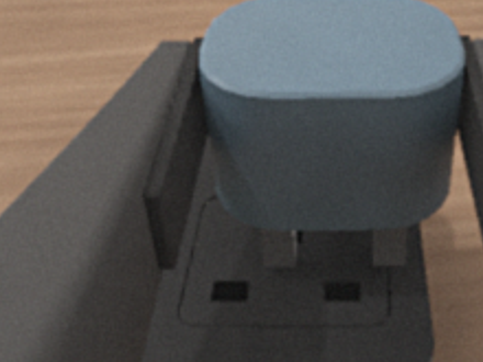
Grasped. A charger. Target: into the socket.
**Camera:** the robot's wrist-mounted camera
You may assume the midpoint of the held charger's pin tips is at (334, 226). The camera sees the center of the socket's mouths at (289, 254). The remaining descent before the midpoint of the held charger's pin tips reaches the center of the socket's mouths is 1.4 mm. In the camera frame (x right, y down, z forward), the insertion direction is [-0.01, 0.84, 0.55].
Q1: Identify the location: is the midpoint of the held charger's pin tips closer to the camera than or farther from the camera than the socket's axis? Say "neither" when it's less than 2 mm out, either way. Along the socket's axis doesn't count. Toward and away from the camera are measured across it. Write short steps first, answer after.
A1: Tip at (334, 226), socket at (289, 254)
Gap along the axis ≈ 1.4 mm
Pushed straight in, it lands at (334, 230)
Its miss has a component of 22.1 px farther from the camera
Scale that way ≈ 3.54 px/mm
Offset = 22.1 / 3.54 = 6.2 mm
Answer: Farther
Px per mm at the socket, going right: 4.8
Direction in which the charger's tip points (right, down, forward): [0.00, 0.83, 0.55]
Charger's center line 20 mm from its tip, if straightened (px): (334, 154)
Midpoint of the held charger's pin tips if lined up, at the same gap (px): (289, 249)
